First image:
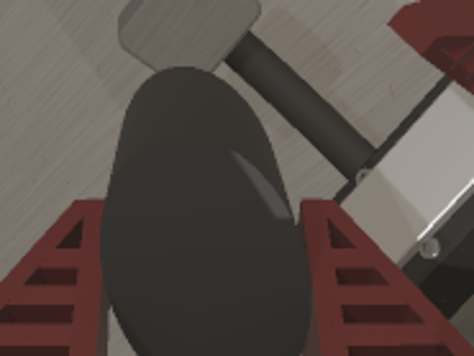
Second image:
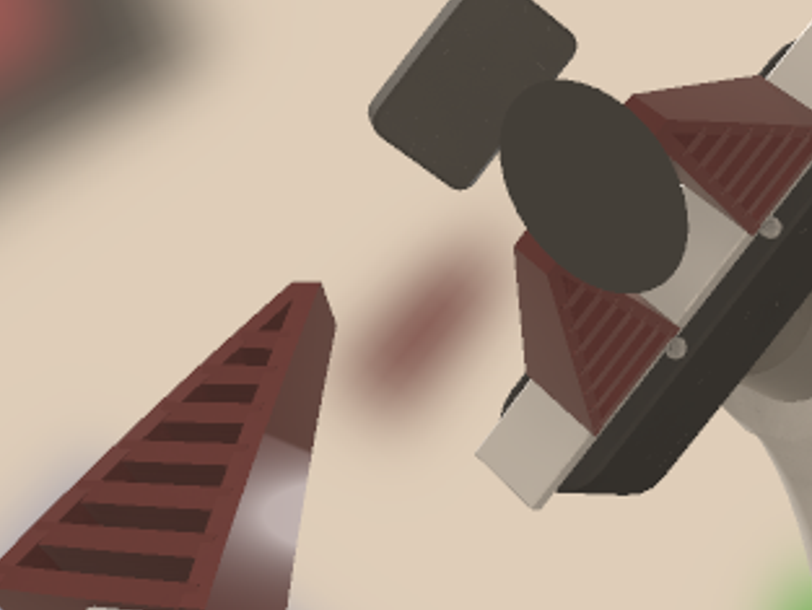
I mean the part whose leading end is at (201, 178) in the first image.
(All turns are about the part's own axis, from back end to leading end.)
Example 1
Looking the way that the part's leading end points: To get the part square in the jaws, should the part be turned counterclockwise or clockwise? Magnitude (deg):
clockwise, 16.7°
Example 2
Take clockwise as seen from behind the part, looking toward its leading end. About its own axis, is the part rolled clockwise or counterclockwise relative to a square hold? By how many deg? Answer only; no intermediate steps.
counterclockwise, 16.7°
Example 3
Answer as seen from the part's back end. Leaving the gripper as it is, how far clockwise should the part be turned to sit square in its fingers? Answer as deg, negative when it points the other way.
+16.7
